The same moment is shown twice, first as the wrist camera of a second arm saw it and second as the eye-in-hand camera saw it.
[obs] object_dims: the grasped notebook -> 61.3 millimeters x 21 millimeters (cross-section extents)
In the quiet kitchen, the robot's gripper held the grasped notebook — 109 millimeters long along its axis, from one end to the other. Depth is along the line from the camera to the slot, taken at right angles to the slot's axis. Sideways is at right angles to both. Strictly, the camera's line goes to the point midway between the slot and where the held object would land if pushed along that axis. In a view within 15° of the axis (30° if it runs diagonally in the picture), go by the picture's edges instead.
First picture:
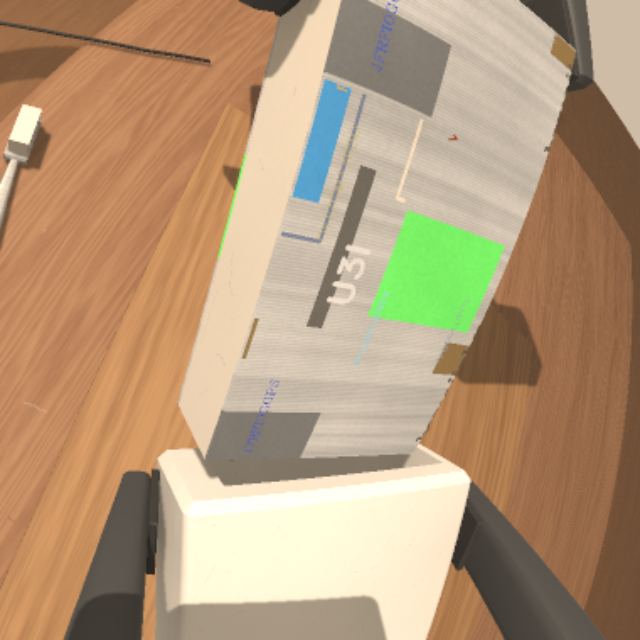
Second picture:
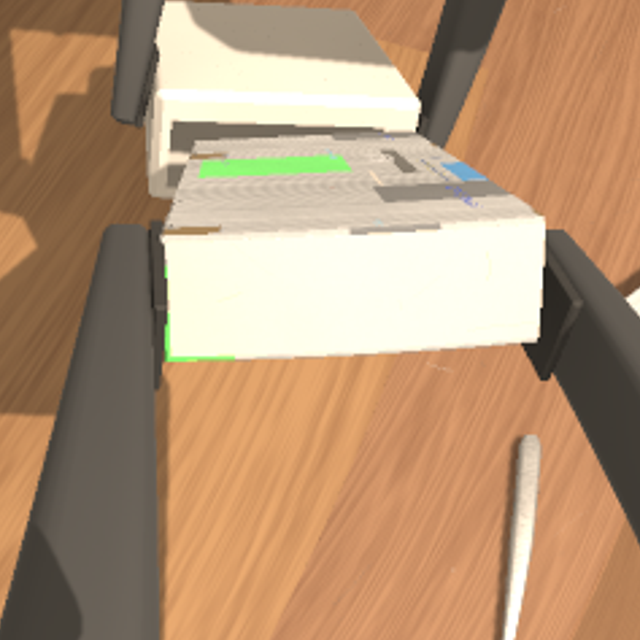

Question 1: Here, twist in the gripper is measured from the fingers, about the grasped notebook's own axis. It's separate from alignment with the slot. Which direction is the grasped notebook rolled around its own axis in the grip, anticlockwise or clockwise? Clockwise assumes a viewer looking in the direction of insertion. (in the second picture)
anticlockwise
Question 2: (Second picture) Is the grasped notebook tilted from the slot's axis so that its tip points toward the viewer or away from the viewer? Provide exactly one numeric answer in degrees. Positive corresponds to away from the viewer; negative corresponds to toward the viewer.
22
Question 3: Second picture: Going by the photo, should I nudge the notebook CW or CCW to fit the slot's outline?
Nudge it 7° CW.
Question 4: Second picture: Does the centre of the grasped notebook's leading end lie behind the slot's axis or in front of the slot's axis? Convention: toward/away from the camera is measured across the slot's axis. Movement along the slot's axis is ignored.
behind
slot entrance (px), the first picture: (326, 458)
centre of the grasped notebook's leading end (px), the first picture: (304, 430)
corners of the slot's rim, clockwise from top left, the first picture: (200, 451), (399, 436), (443, 463), (224, 486)
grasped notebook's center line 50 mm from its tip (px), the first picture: (381, 240)
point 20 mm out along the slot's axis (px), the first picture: (334, 382)
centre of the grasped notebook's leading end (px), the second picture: (305, 172)
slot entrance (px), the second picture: (276, 158)
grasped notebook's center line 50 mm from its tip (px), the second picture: (322, 211)
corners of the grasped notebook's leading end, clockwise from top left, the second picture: (195, 140), (411, 130), (412, 204), (198, 214)
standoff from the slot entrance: 8 mm
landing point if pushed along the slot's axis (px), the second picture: (300, 158)
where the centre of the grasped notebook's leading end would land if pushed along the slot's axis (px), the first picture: (301, 460)
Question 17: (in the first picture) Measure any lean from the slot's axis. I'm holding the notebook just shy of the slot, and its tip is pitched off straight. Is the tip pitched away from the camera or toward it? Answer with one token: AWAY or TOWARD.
AWAY
